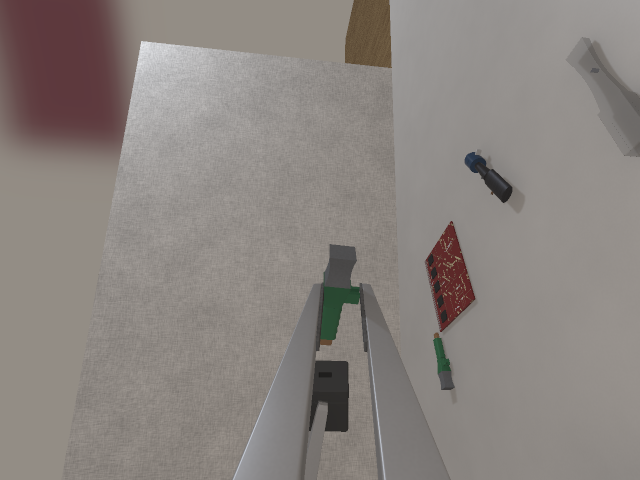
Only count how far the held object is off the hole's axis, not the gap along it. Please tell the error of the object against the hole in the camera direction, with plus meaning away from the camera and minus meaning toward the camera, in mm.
+2 mm

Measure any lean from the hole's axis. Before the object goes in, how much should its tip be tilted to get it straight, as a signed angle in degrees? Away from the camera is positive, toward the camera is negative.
-8.5°

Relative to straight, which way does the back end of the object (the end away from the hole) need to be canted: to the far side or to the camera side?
Far side

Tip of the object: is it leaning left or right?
Left.

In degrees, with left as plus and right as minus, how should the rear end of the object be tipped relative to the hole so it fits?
+8.4°
